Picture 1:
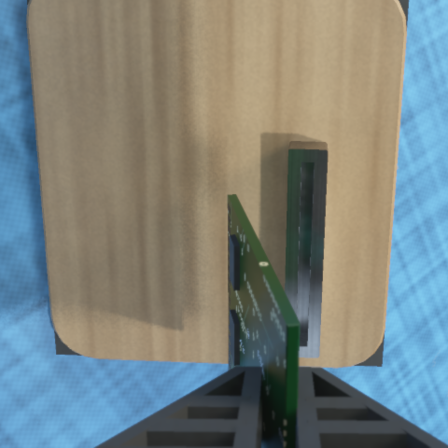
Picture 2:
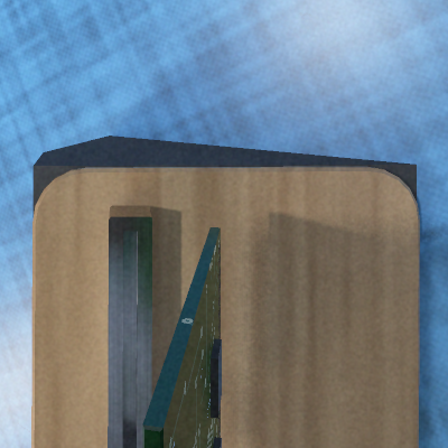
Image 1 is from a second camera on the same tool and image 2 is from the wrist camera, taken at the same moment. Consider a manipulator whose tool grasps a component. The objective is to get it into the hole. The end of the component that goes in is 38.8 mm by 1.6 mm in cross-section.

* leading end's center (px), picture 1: [232, 291]
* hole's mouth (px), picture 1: [304, 258]
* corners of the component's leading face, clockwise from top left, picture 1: [227, 194], [236, 194], [236, 379], [228, 380]
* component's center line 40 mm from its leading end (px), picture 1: [273, 418]
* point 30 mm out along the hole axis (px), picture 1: [302, 330]
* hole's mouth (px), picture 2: [130, 345]
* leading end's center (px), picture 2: [215, 348]
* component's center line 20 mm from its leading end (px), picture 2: [200, 429]
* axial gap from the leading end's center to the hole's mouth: 9 mm
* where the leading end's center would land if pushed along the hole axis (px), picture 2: [207, 322]
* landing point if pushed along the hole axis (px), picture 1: [236, 273]
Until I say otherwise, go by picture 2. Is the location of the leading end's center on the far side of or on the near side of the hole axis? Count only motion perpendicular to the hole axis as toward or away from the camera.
near side
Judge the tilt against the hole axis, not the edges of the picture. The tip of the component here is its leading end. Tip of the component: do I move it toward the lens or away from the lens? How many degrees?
Toward the lens, 2.7°
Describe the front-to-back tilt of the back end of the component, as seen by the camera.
Leaning toward the camera
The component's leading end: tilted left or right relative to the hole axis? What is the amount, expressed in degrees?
right, 14.4°
